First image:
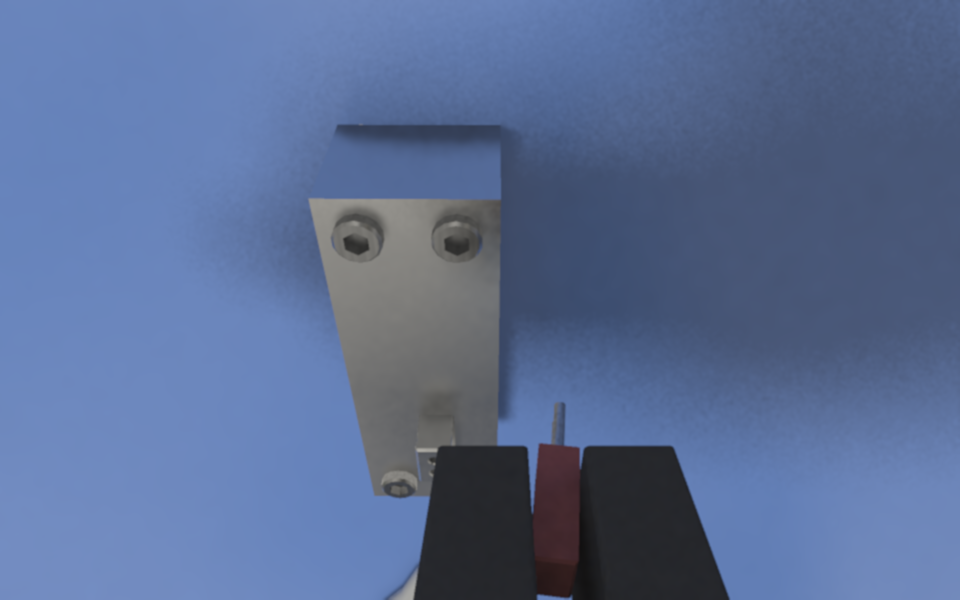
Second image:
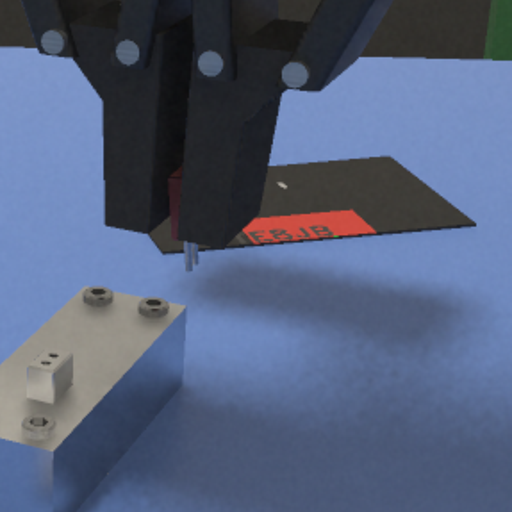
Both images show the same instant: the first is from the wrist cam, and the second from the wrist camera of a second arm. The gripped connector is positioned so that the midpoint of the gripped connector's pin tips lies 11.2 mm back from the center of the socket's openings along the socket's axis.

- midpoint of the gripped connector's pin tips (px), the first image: x=558, y=414
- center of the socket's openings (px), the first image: x=434, y=467
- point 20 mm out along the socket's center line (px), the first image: x=424, y=589
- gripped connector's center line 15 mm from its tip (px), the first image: x=553, y=529
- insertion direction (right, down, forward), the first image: [0.02, -0.67, 0.74]
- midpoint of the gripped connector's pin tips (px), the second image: x=192, y=267
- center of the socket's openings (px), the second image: x=50, y=358
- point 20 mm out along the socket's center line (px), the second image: x=51, y=264
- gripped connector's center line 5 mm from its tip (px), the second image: x=190, y=243
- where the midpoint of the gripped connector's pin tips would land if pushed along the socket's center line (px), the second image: x=189, y=317
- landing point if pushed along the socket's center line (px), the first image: x=553, y=347

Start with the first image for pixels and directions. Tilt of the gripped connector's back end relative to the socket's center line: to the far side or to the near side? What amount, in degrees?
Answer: 0°

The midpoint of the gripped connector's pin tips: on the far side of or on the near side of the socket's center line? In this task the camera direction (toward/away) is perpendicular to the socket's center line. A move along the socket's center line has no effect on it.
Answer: near side

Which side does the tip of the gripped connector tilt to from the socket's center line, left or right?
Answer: right

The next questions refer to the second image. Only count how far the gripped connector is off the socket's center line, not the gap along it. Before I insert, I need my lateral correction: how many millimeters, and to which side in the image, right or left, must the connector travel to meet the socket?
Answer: 26.9 mm, left

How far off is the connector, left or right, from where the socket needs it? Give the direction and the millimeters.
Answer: 26.9 mm right
